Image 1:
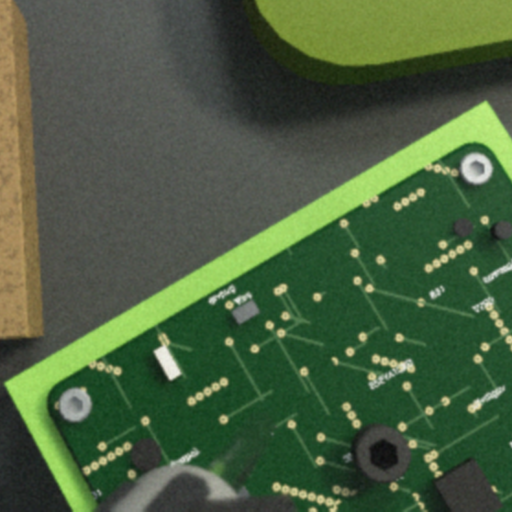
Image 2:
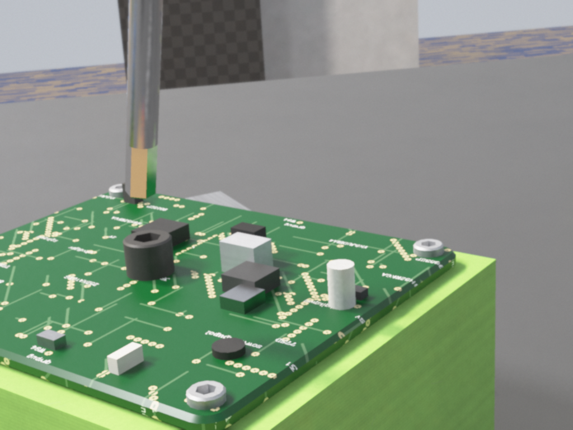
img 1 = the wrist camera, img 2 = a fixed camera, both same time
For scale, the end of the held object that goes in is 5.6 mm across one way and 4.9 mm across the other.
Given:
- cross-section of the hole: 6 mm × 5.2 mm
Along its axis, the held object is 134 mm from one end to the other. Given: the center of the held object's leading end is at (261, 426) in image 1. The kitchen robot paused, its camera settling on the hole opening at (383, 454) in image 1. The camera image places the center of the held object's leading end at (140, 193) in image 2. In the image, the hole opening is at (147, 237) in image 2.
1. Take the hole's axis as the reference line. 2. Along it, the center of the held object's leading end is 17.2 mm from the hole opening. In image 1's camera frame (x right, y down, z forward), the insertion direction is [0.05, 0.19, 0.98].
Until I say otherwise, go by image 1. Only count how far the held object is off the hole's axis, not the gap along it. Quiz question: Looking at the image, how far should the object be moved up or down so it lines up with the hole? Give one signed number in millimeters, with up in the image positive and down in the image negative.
-6 mm
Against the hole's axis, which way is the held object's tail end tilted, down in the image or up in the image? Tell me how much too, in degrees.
Down, 4.7 deg
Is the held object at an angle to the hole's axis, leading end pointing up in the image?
Yes
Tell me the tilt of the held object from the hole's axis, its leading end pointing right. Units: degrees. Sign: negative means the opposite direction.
10.3
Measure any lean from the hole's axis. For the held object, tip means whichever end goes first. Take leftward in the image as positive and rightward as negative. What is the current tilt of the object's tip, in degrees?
-10.3°
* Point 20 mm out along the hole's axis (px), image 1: (401, 467)
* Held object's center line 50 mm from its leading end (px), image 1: (217, 488)
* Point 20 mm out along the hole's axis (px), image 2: (136, 145)
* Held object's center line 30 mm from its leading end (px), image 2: (145, 33)
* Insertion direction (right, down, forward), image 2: [0.06, 0.94, 0.33]
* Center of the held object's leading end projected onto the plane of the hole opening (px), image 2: (149, 280)
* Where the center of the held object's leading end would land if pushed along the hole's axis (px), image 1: (256, 418)
